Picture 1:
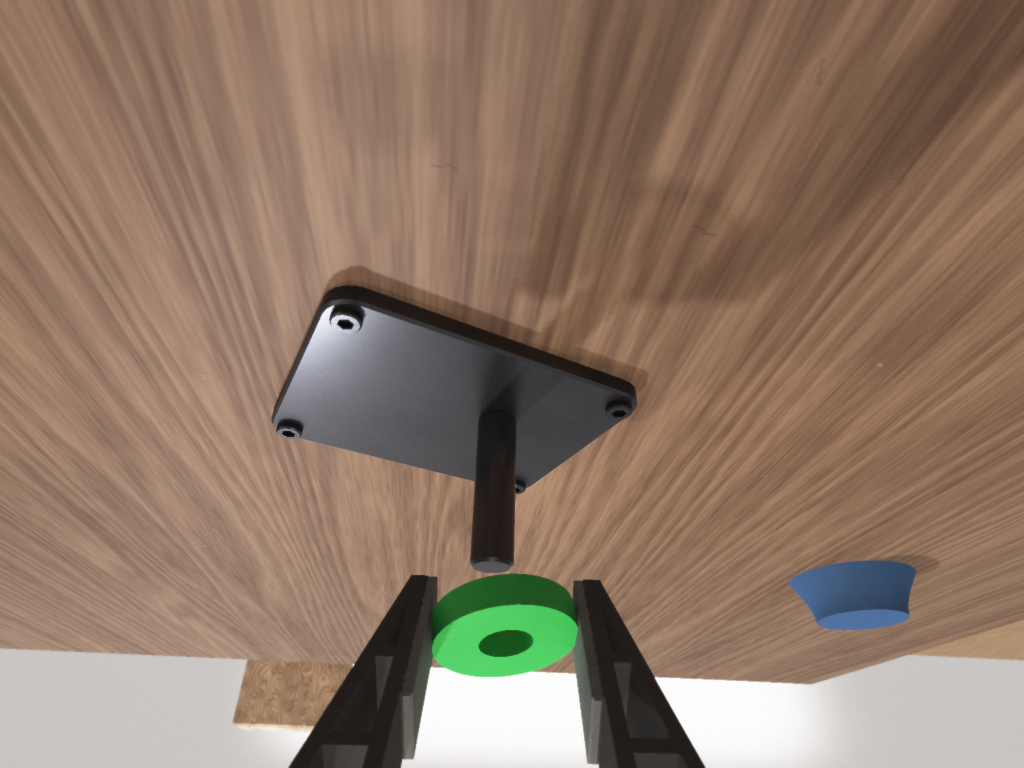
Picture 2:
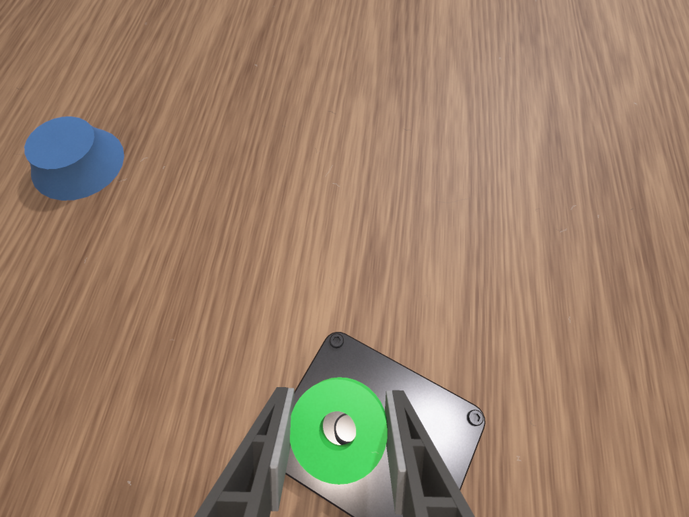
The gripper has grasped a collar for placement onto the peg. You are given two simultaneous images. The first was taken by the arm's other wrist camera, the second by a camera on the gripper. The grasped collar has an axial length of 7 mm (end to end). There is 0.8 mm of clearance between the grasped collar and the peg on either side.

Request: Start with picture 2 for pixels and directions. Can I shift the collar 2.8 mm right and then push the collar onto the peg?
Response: Not yet. Tilt the collar's rear end 7.8° right and 14.8° toward the top of the picture, pivoting on its leading end. Then make that move, and slide it straight on.
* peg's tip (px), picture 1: (491, 567)
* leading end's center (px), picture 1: (502, 612)
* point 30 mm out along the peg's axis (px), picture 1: (485, 714)
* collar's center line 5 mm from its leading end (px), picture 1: (505, 634)
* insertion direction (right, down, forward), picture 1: [0.02, -0.83, 0.56]
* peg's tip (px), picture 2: (348, 427)
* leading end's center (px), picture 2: (340, 426)
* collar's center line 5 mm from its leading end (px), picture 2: (338, 429)
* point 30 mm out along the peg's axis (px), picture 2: (350, 421)
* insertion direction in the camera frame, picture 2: [-0.01, 0.43, 0.90]
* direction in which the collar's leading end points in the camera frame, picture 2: [0.12, 0.18, 0.98]
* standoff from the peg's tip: 10.0 mm
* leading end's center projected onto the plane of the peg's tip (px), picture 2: (340, 428)
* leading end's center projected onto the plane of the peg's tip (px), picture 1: (504, 567)
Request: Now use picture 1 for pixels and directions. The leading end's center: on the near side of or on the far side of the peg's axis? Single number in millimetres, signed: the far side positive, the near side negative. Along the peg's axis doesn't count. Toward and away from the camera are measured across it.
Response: -0.1
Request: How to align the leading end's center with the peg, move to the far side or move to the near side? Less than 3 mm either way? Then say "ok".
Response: ok
